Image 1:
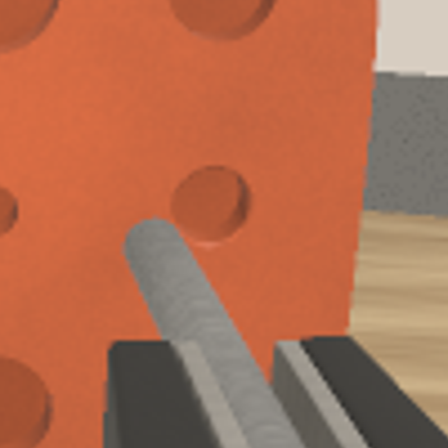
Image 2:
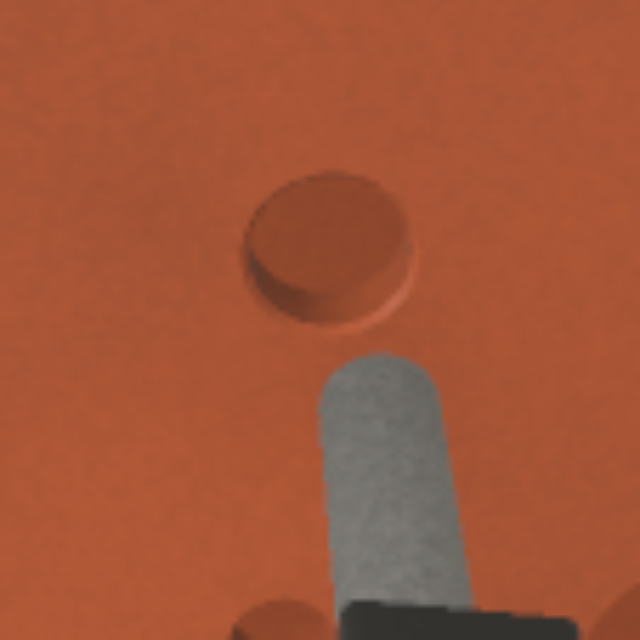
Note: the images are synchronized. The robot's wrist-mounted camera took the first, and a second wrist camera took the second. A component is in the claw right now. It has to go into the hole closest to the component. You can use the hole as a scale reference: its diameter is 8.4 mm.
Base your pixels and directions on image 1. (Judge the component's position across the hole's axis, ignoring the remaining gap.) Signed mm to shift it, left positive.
-6.8 mm
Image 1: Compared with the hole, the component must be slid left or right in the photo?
Right
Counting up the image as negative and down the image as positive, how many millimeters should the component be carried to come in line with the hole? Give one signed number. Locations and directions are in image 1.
-3.2 mm
